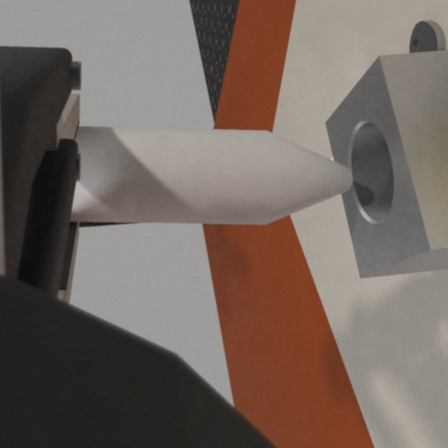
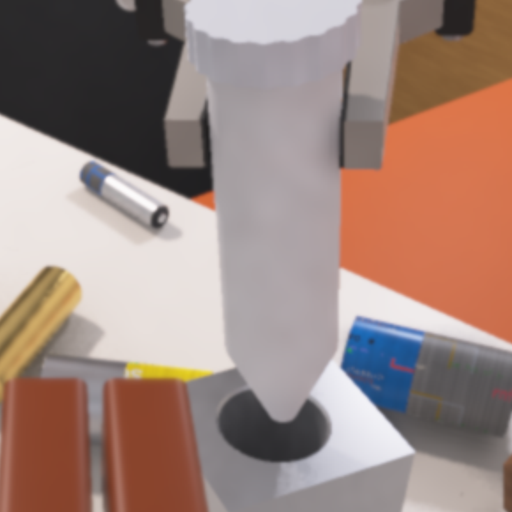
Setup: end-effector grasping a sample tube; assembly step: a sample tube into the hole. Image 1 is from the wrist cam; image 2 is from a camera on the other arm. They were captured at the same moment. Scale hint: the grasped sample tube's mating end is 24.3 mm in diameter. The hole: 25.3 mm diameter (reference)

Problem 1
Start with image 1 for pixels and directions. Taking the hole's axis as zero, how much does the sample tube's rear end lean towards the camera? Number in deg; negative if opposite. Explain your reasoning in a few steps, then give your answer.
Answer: If it were straight, the sample tube would be seen about 68° from end-on
It's seen about 69° from end-on
Its rear end leans 69 - 68 = 1° away from the camera, so its tip points towards the camera
Answer: -1
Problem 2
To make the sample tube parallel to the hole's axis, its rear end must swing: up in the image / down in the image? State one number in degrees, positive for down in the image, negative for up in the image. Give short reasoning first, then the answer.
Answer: Tip at (347, 179)
50 mm back along its center line: (156, 175)
If it were straight, that would be at (157, 197)
The difference has a component of 21.9 px up in the image
At about 3.91 px/mm, that's 21.9 / 3.91 = 5.6 mm
Its rear end leans asin(5.6 / 50) = 6° that way, so its tip points down in the image
Answer: 6
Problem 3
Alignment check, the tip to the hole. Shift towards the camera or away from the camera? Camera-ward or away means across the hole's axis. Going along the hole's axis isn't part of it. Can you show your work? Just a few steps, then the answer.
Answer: Image 1: tip at (347, 179), hole at (368, 172)
Image 2: tip at (282, 412), hole at (273, 421)
Let g be the gap along the axis, d the offset away from image 1's camera, and s the offset downward in image 1
s ≈ 1.2 mm
In image 1 it looks 5.3 mm out along the axis: 0.92 g + 0.4 d = 5.3
In image 2 it looks 2.2 mm out along the axis: 0.73 g - 0.65 d + 0.21 s = 2.2
Solving: g = 4.7 mm, d = 2.3 mm
Answer: Towards
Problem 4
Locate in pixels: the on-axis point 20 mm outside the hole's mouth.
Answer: (292, 179)
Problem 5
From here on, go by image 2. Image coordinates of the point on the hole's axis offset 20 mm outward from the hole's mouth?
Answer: (280, 355)
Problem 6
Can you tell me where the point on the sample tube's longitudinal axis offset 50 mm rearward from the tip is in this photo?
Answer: (278, 236)
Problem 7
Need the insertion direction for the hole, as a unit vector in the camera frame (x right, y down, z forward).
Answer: [0.03, 0.80, 0.59]
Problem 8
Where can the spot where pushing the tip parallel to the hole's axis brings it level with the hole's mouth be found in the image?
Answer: (281, 427)
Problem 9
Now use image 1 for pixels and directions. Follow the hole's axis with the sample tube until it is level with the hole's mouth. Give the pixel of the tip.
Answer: (365, 177)
